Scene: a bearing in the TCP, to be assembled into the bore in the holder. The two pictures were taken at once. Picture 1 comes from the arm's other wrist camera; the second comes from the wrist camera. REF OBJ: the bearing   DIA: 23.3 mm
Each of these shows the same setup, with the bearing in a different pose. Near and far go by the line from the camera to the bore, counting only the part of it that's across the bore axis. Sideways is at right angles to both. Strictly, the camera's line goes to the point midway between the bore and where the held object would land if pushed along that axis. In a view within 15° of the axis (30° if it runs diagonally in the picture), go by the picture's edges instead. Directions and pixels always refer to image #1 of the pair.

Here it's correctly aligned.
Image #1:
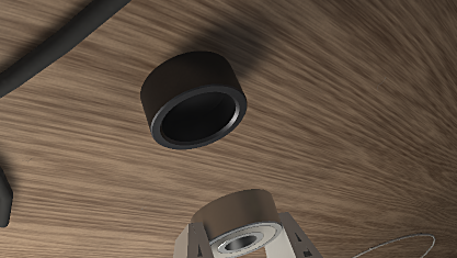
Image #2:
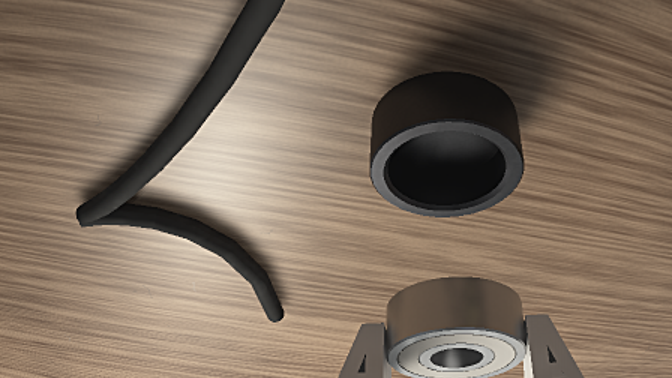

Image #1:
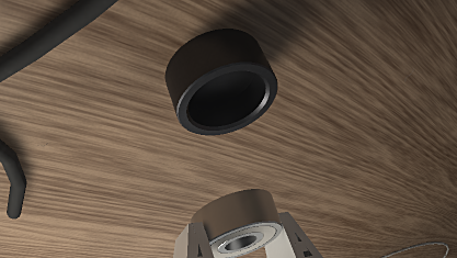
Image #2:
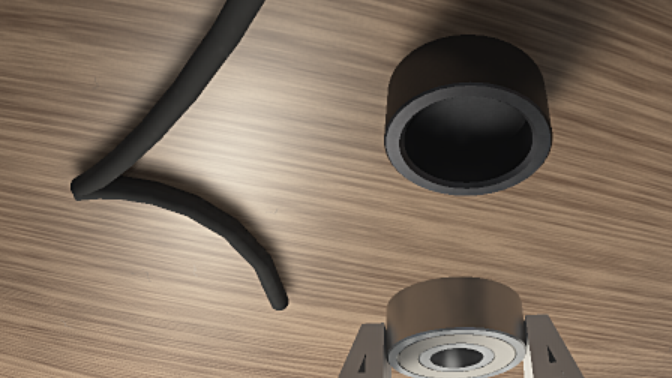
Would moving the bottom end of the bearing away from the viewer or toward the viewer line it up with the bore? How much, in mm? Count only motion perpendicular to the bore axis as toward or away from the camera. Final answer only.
7 mm toward
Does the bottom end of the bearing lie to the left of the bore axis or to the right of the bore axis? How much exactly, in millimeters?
9 mm left
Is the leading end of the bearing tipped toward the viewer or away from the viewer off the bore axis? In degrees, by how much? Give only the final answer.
1° toward

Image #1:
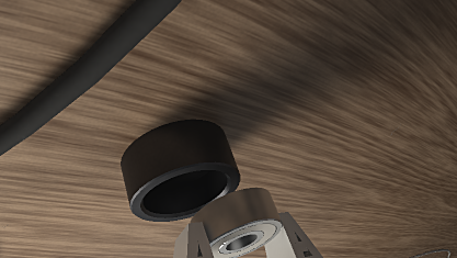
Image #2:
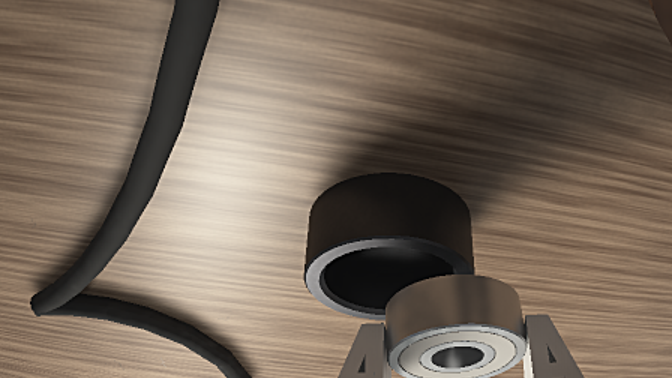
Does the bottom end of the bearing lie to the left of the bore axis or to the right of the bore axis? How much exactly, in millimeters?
10 mm right
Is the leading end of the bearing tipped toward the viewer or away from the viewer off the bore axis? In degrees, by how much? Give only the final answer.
0°
